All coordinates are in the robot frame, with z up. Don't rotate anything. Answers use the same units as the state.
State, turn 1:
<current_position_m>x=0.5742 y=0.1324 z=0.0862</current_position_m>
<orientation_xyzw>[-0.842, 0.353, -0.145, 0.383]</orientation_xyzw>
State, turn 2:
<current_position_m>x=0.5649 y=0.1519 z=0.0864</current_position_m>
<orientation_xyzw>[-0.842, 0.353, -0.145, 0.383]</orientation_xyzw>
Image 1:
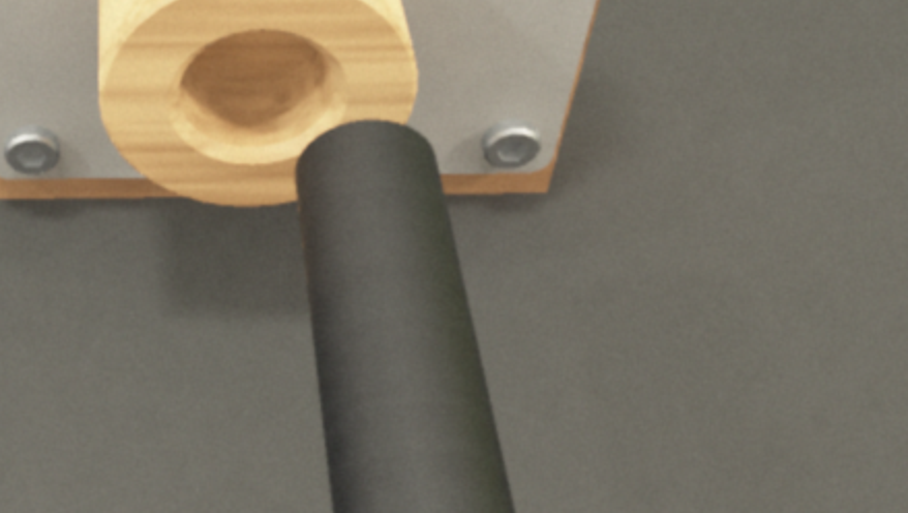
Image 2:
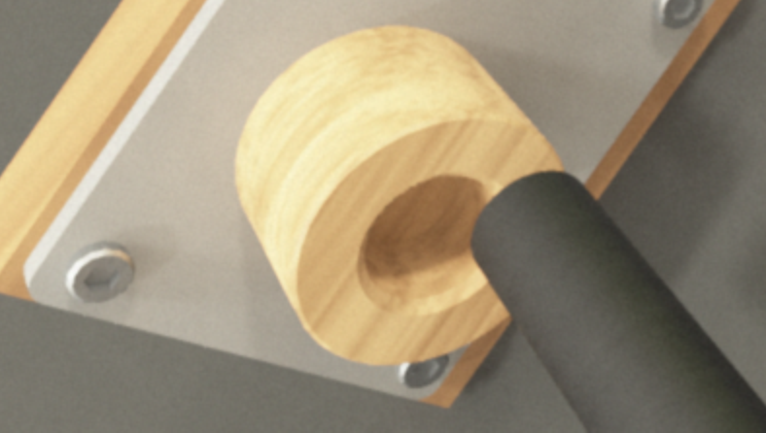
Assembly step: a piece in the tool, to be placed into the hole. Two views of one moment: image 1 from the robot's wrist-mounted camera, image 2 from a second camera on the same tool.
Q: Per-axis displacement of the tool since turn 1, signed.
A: x=-0.0093 y=0.0195 z=0.0002
